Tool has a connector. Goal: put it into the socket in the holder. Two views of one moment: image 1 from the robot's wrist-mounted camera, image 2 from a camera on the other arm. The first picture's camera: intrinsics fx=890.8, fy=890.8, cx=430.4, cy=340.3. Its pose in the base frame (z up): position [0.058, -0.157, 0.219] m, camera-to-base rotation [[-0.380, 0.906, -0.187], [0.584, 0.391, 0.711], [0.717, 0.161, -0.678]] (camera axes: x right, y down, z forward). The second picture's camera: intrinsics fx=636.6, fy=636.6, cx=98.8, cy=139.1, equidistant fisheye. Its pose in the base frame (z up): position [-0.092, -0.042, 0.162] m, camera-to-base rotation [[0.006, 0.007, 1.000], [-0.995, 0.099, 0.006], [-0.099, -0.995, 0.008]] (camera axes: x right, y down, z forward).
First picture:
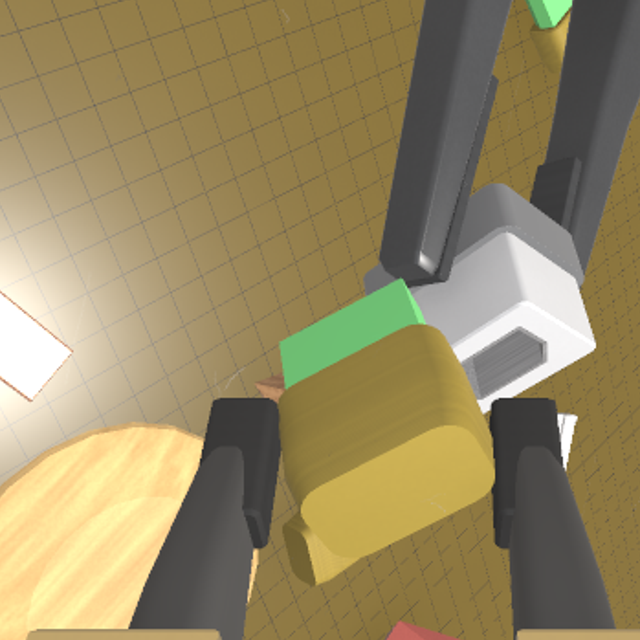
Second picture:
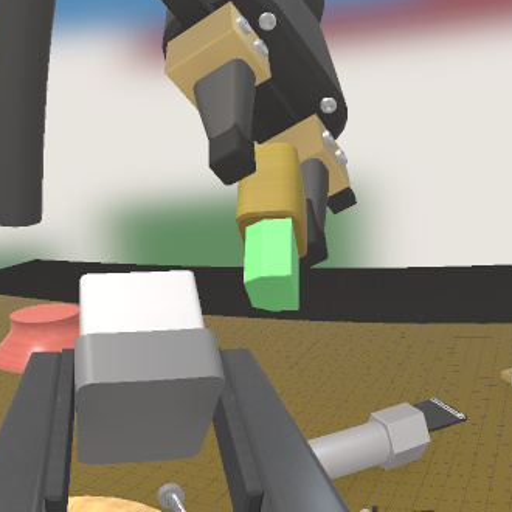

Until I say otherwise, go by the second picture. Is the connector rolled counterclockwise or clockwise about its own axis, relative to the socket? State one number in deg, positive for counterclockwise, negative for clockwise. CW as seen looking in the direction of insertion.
-21
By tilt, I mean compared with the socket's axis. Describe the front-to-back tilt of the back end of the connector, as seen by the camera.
Leaning toward the camera
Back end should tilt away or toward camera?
away
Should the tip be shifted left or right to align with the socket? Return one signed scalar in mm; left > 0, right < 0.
28.9
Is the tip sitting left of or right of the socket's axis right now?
right
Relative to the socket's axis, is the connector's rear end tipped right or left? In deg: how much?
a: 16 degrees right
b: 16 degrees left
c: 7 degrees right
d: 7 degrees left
a
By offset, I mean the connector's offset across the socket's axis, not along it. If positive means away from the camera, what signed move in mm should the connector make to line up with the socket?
-9.4 mm
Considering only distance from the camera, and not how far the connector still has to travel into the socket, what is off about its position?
It is too far from the camera
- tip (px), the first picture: x=356, y=335
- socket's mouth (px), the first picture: x=491, y=369
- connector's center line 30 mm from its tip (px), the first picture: x=395, y=479
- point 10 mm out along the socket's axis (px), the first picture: x=503, y=421
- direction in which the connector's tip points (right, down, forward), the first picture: [-0.21, -0.55, 0.81]
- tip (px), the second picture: x=271, y=295
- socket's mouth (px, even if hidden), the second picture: x=132, y=319
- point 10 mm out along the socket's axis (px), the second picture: x=128, y=280
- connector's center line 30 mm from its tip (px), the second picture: x=273, y=177
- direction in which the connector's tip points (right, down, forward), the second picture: [-0.16, 0.80, -0.57]
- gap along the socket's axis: 5.2 mm
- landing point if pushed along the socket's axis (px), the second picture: x=277, y=314
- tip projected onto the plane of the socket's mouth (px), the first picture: x=353, y=306
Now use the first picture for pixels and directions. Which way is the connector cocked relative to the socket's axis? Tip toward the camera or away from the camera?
away
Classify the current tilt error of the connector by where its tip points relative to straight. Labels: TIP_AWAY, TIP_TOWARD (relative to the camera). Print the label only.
TIP_AWAY
